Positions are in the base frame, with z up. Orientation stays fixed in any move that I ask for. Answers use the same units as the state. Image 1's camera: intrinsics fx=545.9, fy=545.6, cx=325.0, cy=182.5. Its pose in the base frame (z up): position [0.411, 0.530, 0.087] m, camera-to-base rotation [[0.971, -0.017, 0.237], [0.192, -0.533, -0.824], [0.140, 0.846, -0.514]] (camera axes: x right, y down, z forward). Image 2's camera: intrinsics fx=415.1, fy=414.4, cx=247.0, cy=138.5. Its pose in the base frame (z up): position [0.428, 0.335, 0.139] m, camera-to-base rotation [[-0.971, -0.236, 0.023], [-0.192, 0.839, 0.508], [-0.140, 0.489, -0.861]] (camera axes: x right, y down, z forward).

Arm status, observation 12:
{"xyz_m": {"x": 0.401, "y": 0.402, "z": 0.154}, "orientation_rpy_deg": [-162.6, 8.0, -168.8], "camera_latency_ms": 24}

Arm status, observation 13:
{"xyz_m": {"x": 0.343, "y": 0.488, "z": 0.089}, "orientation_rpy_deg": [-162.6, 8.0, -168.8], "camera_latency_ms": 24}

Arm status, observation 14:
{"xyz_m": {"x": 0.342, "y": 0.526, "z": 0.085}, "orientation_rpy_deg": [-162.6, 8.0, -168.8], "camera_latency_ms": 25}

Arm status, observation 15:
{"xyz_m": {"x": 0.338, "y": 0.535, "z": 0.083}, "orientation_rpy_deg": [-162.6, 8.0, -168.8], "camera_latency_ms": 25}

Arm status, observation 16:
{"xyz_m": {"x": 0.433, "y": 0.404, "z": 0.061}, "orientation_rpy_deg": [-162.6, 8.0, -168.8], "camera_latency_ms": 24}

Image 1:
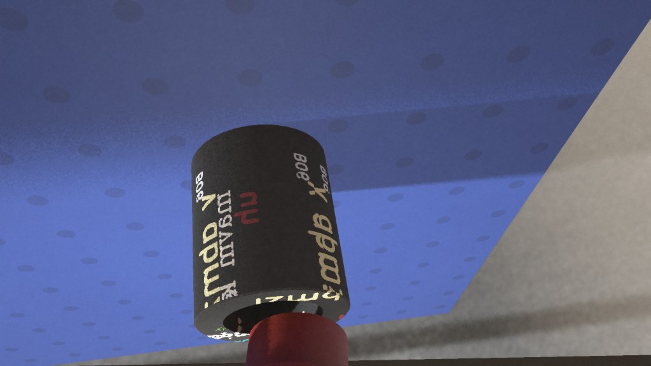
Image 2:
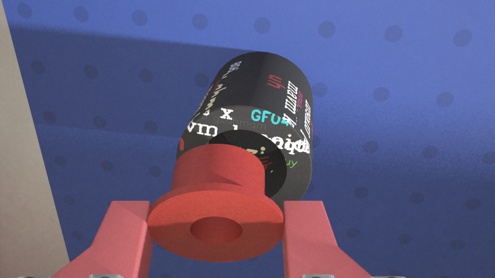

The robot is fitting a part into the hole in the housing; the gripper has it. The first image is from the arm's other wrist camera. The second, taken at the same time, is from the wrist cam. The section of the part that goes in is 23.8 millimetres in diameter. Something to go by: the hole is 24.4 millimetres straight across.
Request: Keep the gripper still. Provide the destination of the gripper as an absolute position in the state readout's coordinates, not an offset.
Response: {"x": 0.433, "y": 0.404, "z": 0.061}
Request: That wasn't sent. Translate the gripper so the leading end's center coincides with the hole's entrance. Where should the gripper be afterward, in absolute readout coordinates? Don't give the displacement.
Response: {"x": 0.428, "y": 0.405, "z": 0.055}
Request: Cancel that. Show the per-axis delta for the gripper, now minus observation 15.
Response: {"x": 0.095, "y": -0.131, "z": -0.022}
